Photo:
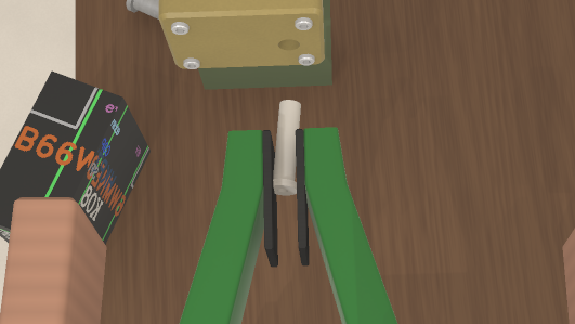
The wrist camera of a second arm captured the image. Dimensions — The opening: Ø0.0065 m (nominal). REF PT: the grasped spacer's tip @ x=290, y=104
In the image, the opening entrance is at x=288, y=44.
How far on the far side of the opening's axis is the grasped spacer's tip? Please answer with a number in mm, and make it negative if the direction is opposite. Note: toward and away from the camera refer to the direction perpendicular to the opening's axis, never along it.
-1
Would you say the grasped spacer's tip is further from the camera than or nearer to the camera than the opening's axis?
Nearer
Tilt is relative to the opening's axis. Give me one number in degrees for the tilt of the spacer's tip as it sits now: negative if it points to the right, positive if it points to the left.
-6°
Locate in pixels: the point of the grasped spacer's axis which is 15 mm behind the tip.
x=286, y=153
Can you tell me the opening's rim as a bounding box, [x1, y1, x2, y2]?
[278, 39, 299, 50]
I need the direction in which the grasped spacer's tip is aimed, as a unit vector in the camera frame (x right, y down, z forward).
[0.07, -0.96, 0.27]
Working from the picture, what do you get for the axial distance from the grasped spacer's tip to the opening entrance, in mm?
20
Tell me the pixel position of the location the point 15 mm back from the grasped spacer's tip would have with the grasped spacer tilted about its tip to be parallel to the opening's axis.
x=291, y=153
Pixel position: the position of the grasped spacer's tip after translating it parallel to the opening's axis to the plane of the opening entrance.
x=288, y=42
